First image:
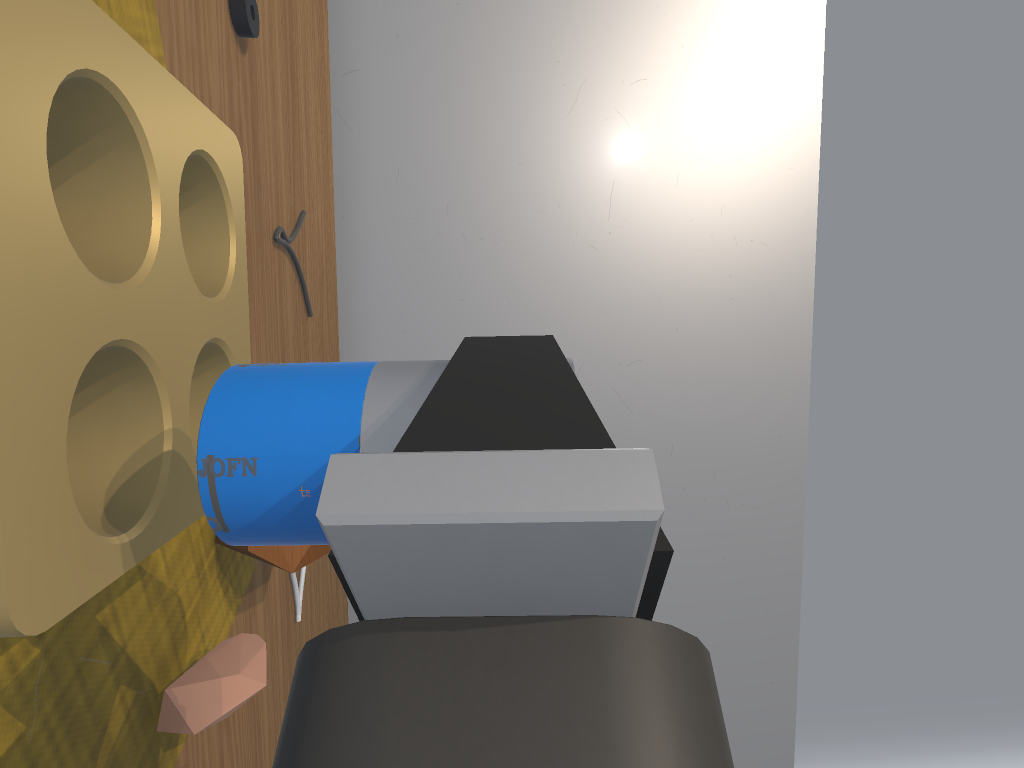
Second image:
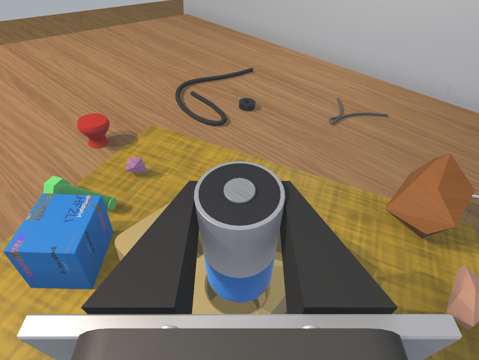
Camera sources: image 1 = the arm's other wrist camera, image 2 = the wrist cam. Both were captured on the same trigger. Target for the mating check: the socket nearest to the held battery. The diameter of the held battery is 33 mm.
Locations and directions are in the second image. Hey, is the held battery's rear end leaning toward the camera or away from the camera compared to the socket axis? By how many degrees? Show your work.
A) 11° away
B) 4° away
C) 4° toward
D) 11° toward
If it were straight, the held battery would be seen about 31° from end-on
It's seen about 27° from end-on
Its rear end leans 31 - 27 = 4° toward the camera, so its tip points away from the camera
So: C

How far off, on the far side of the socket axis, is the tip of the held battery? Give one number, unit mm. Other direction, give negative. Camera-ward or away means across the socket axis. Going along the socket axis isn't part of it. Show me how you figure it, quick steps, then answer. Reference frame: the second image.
The second image: tip at (239, 270), socket at (237, 283)
The first image: tip at (241, 453), socket at (127, 440)
Let g be the gap along the axis, d the offset away from the second image's camera, and s the offset to the right in the second image
s ≈ -0.1 mm
In the second image it looks 6.6 mm out along the axis: 0.49 g + 0.87 d = 6.6
In the first image it looks 17.9 mm out along the axis: 0.9 g + 0.32 d + 0.29 s = 17.9
Solving: g = 21.5 mm, d = -4.5 mm
So: -4.5

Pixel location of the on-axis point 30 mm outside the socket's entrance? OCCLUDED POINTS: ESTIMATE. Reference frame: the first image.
(293, 436)

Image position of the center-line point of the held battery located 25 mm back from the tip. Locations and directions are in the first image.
(376, 451)

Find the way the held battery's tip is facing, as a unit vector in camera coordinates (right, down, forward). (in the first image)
[-1.00, 0.02, 0.02]

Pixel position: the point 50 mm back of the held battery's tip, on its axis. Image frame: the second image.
(239, 210)

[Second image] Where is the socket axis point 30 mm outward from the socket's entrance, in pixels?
(242, 253)

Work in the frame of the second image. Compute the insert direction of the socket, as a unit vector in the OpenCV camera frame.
[-0.09, 0.74, 0.66]

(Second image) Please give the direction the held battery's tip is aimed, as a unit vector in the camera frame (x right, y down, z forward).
[0.00, 0.69, 0.72]

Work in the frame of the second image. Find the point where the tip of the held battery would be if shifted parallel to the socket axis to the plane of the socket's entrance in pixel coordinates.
(236, 291)

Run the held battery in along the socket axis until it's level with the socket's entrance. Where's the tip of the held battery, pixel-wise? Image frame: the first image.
(117, 456)

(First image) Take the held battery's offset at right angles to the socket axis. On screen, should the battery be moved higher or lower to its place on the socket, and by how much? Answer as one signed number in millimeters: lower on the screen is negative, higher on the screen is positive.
+3.0 mm

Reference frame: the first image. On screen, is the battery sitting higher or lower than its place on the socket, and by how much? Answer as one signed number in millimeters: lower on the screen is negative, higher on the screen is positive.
-3.0 mm
